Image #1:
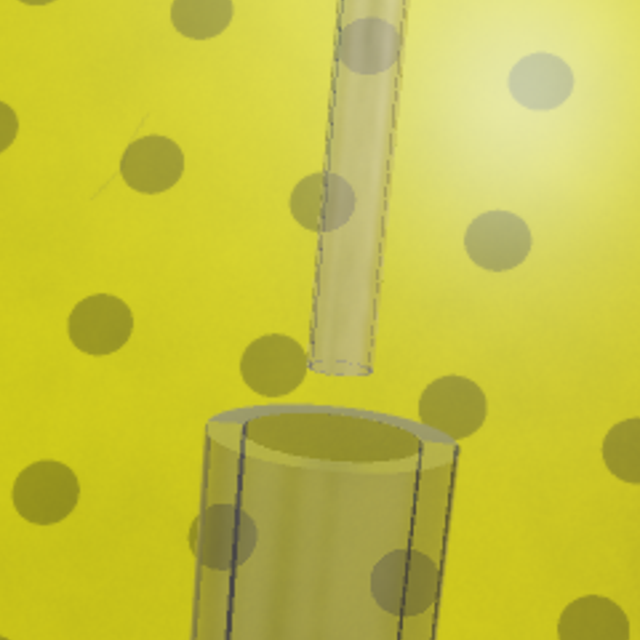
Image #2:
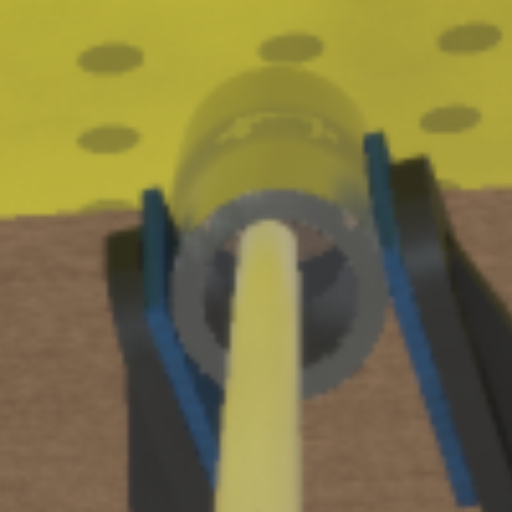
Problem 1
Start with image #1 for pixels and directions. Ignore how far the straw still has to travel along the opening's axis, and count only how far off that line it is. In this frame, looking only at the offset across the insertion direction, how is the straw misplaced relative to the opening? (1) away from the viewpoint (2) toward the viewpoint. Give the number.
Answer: 1
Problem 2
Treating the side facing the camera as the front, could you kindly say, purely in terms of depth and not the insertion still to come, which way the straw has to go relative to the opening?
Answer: Toward the front
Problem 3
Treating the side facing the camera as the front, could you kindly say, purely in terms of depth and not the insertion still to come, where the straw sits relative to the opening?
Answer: Behind it
